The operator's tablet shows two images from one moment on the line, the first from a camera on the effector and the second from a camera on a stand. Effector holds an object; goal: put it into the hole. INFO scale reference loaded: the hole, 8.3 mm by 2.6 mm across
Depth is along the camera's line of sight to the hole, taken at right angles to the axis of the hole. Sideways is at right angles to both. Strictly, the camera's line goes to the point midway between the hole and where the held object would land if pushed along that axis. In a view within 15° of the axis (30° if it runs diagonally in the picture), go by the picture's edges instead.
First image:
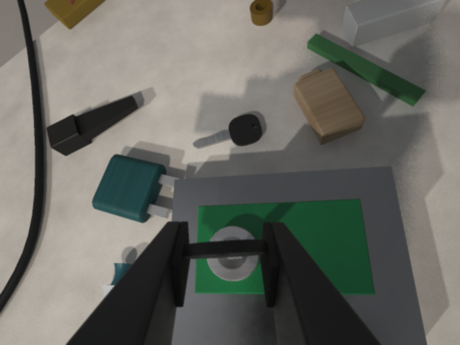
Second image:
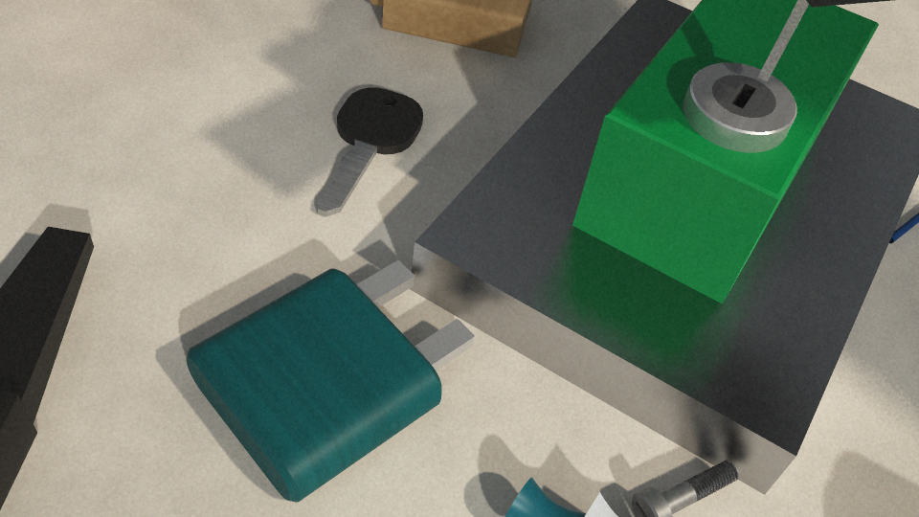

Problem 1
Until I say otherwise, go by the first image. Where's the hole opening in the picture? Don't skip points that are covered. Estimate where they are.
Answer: (231, 252)
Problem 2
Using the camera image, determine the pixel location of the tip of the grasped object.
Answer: (233, 256)
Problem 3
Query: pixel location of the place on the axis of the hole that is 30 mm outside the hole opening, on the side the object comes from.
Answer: (216, 243)
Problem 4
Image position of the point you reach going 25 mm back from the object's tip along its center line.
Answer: (228, 252)
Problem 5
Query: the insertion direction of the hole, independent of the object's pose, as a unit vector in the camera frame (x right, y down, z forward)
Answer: [0.19, 0.35, 0.92]
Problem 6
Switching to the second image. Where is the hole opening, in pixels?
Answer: (744, 96)
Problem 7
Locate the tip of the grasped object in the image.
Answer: (763, 77)
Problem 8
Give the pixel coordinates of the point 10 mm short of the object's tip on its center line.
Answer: (784, 37)
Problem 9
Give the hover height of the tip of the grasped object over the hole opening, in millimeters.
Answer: 5
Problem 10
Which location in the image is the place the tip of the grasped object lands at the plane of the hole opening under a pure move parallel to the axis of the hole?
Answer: (754, 96)
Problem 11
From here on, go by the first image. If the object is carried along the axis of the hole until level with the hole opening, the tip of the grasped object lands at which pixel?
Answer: (235, 257)
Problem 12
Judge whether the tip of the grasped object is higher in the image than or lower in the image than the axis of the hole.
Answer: lower
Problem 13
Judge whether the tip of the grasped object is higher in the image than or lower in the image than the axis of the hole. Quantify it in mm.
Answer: 2 mm lower
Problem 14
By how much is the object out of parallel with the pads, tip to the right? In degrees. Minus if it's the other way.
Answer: 5
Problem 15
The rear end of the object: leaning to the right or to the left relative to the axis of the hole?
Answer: right
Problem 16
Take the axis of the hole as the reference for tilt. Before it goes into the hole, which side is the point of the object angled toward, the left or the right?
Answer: It's angled toward the left.
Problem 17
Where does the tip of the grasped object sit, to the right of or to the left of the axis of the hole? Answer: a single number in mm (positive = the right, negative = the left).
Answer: 1
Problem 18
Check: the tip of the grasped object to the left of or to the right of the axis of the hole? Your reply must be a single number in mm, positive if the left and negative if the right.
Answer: -1
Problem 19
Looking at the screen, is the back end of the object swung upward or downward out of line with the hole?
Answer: downward
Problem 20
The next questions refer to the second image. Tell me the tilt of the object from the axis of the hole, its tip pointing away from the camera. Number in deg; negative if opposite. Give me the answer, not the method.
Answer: -7
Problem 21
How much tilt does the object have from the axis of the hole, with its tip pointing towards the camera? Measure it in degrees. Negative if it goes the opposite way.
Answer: 7
